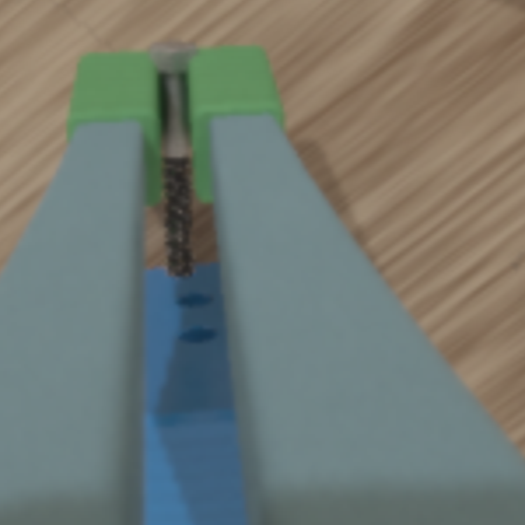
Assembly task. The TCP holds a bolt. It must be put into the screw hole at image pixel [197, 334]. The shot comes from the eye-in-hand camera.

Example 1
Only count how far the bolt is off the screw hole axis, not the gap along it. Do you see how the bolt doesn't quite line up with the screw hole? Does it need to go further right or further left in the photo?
It needs to go further right.
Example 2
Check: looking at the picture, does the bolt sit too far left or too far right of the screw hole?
Too far left
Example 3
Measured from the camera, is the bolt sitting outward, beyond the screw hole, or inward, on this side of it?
Outward
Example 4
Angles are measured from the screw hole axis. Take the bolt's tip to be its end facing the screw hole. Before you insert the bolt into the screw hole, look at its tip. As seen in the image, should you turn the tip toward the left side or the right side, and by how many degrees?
The right side, 3 degrees
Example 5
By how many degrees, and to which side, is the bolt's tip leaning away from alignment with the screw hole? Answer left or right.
3 degrees, left
